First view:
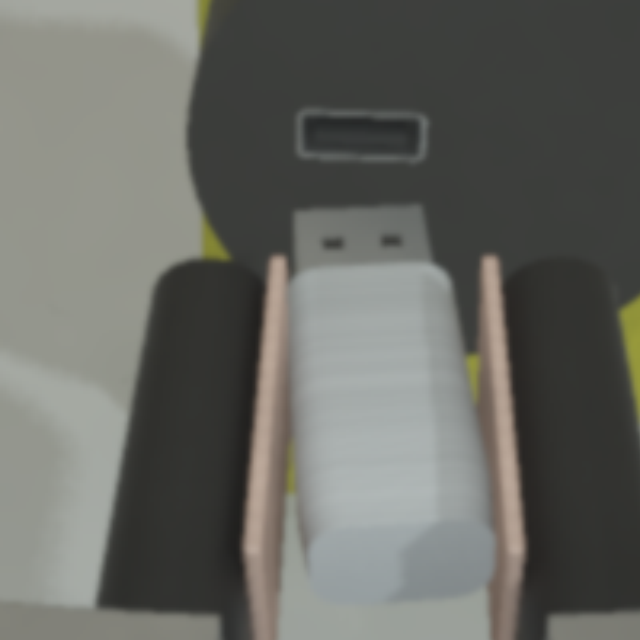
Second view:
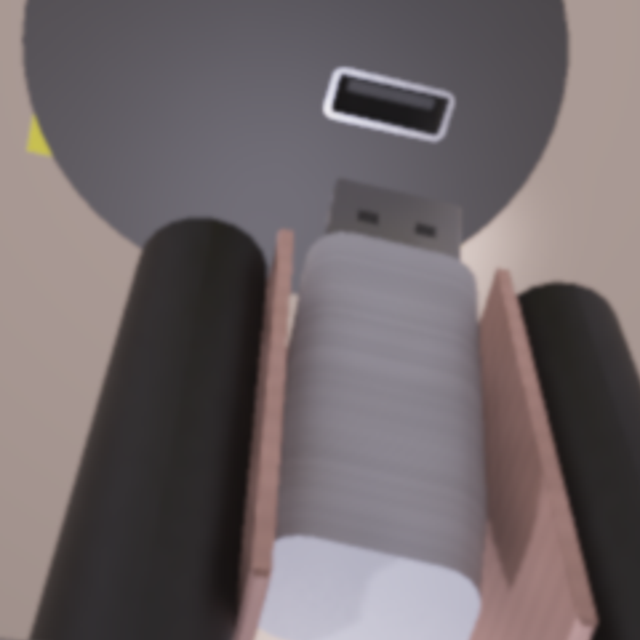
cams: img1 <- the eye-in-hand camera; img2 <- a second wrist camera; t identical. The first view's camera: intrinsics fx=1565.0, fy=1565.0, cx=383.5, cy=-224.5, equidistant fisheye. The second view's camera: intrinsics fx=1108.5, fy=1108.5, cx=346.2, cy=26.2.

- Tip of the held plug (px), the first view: (357, 226)
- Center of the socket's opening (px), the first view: (361, 135)
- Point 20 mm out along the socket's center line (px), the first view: (358, 253)
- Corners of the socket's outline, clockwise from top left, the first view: (301, 112), (423, 117), (420, 158), (300, 153)
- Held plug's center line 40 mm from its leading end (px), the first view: (397, 534)
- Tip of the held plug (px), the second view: (393, 210)
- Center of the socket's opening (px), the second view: (389, 104)
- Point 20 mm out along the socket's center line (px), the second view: (398, 201)
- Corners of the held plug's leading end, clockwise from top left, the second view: (337, 175), (461, 204), (449, 243), (327, 215)
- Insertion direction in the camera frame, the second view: [-0.01, -0.38, 0.92]
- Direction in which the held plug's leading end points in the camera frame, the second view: [0.08, -0.39, 0.92]
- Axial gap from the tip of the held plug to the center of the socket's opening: 18.2 mm
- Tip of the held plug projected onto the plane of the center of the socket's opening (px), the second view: (386, 120)
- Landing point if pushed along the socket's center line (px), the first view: (360, 120)
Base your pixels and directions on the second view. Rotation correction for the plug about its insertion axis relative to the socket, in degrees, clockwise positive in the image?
+2
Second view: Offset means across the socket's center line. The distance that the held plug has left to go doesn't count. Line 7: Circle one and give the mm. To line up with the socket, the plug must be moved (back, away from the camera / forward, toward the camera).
Forward, toward the camera, 1.9 mm
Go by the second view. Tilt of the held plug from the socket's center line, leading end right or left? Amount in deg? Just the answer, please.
Right, 5°
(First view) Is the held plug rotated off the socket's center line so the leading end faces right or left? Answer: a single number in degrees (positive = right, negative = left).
-5
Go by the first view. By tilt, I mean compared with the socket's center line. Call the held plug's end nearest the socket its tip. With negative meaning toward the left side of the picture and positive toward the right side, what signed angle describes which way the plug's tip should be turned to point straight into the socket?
+5°
